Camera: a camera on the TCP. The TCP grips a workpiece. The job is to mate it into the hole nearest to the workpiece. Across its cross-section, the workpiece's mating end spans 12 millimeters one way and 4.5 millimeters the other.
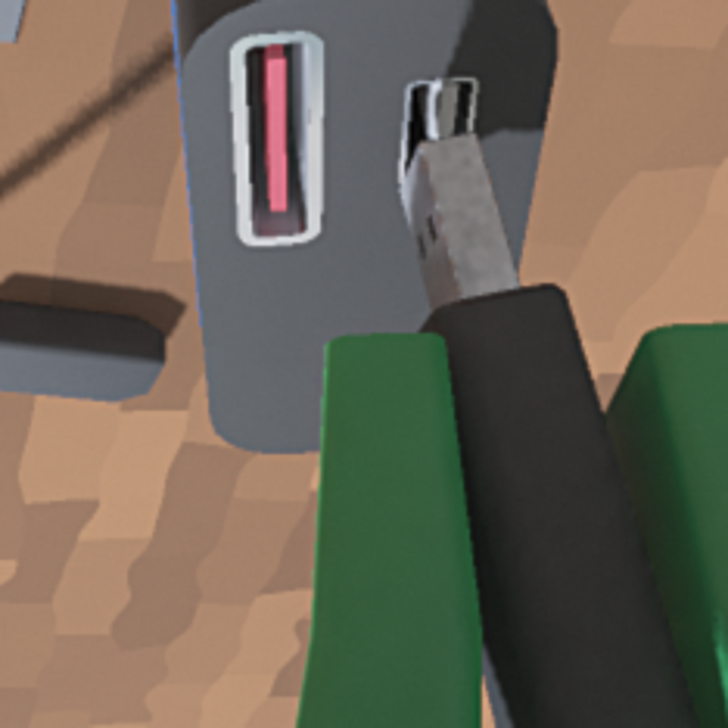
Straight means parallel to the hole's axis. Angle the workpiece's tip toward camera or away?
away
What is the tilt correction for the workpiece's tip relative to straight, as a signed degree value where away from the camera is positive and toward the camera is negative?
+21°
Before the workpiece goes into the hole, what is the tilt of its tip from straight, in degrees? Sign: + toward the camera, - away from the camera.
+21°
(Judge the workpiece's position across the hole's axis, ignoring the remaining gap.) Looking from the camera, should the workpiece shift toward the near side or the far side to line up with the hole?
Far side
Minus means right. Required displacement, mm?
-0.6 mm
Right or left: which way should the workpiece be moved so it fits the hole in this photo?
right
